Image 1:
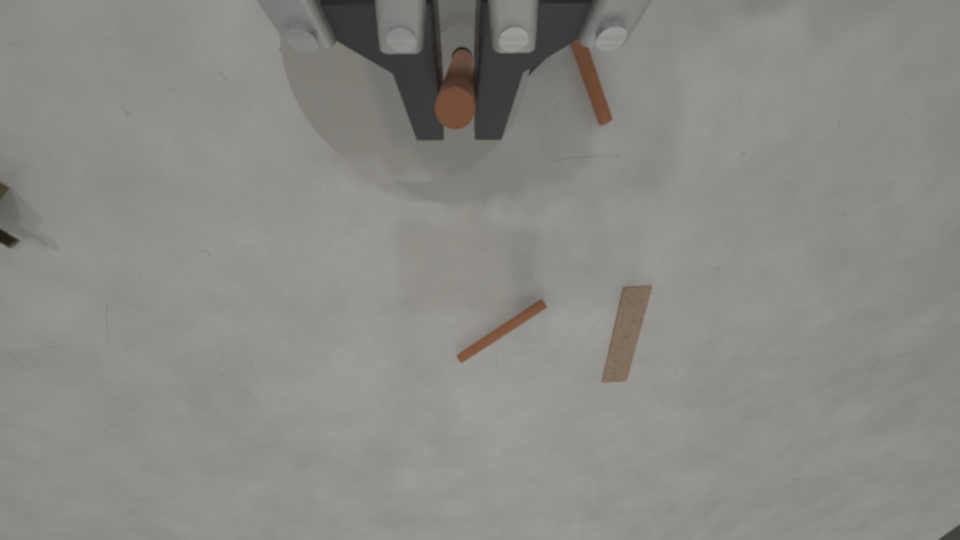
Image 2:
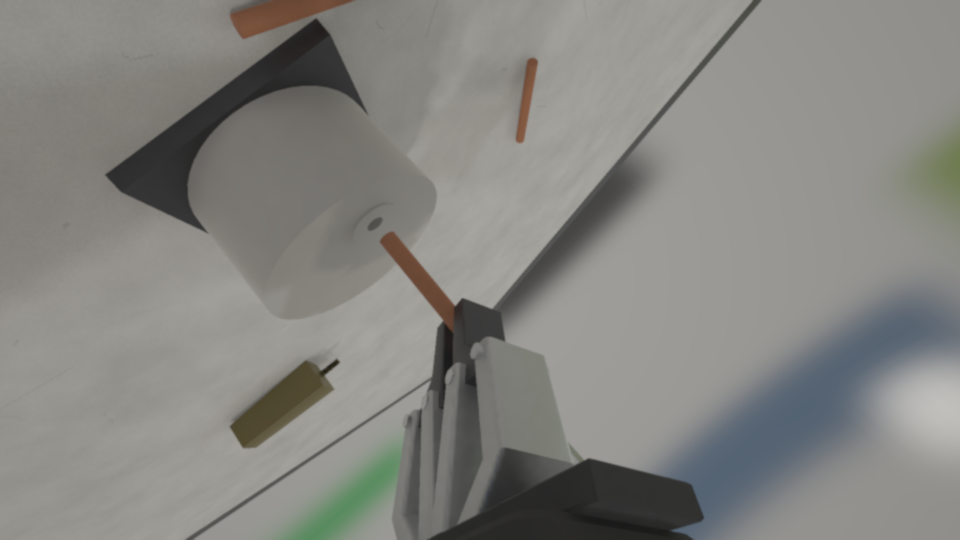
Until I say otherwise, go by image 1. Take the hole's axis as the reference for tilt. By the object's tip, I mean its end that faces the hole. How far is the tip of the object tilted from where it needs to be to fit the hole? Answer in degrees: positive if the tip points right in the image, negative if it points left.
+2°

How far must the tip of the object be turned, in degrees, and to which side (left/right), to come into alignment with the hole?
2 degrees, left
